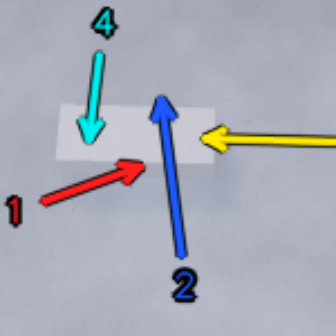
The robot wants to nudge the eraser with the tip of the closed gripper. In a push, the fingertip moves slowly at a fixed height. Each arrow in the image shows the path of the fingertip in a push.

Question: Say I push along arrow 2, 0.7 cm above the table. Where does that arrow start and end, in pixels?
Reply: From (181, 255) to (161, 100)

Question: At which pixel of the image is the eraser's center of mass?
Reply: (136, 141)

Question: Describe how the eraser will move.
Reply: It slides, and turns counterclockwise by about 60° (seen from above).
